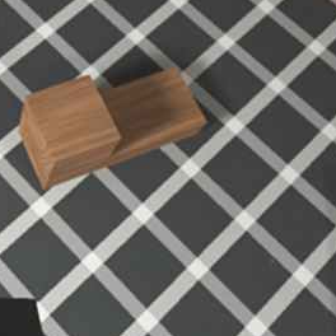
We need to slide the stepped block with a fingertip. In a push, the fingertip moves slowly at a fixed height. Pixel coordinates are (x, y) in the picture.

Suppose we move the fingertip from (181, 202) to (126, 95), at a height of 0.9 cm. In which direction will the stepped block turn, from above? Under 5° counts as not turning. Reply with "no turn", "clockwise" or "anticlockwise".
anticlockwise
